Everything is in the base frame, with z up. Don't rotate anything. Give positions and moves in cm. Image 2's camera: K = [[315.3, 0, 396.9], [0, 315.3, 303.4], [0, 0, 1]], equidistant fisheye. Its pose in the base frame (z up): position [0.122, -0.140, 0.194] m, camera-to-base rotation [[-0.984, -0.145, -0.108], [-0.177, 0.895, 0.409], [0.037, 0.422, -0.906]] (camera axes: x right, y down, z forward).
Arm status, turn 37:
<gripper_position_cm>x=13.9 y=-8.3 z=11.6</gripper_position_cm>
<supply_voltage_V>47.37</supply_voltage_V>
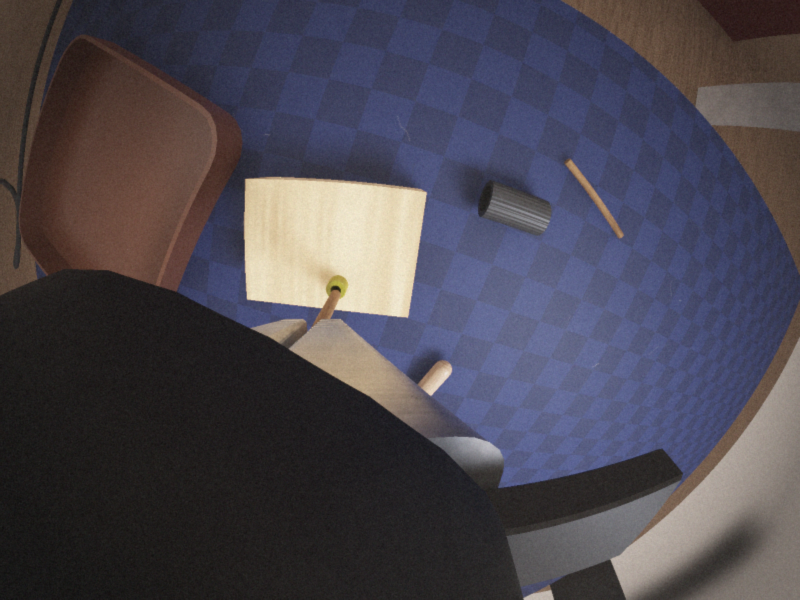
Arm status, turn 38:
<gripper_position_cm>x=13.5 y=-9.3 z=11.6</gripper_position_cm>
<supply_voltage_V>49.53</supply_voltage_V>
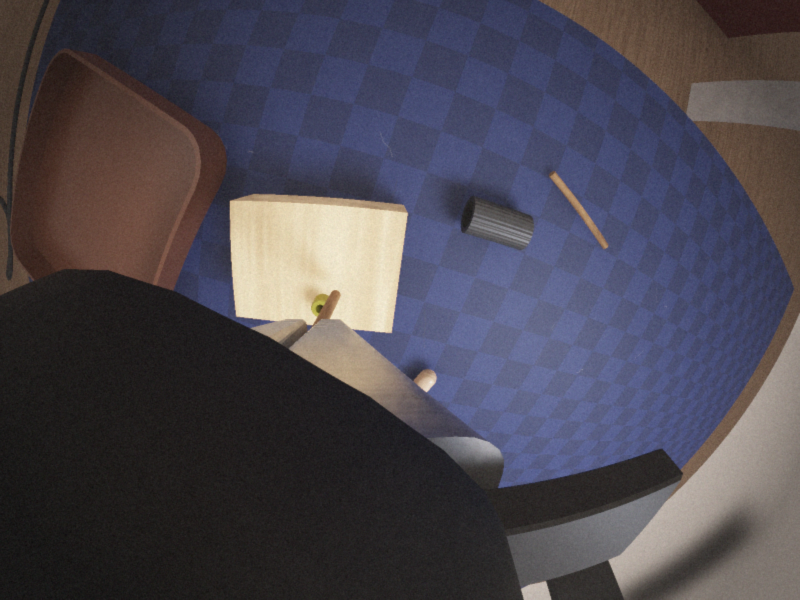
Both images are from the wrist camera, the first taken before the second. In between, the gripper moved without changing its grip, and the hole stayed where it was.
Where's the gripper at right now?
x=13.5 y=-9.3 z=11.6

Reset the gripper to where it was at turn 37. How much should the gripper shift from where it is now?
x=0.4 y=1.0 z=0.0
